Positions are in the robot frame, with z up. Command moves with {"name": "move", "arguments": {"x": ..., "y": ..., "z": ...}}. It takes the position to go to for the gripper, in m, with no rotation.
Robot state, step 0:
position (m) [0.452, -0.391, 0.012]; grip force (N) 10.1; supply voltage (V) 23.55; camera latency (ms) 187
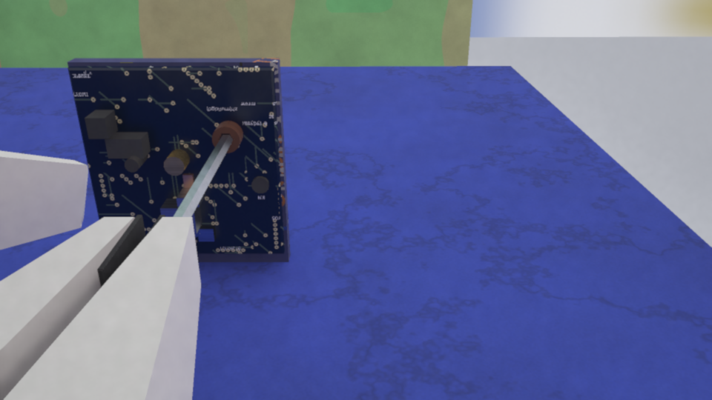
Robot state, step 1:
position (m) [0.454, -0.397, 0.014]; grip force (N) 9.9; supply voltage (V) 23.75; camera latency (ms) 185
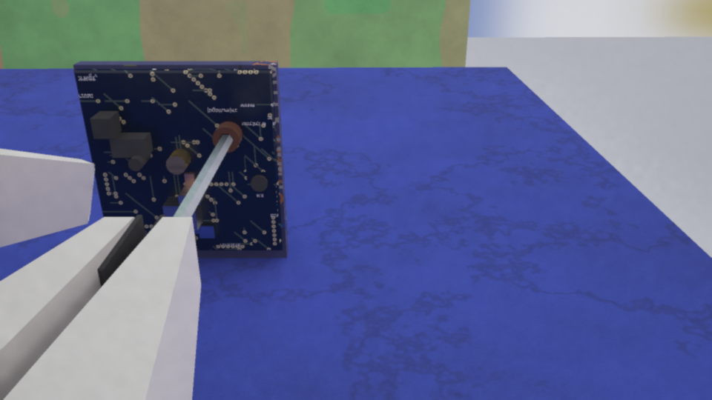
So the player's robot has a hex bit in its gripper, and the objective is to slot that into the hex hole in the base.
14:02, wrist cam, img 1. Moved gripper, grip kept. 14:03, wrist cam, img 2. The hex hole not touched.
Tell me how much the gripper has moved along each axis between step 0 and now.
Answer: [0.002, -0.006, 0.002]

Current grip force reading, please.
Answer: 9.9 N

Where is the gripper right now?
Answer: [0.454, -0.397, 0.014]

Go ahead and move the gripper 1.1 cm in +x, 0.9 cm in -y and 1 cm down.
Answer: {"name": "move", "arguments": {"x": 0.465, "y": -0.406, "z": 0.004}}
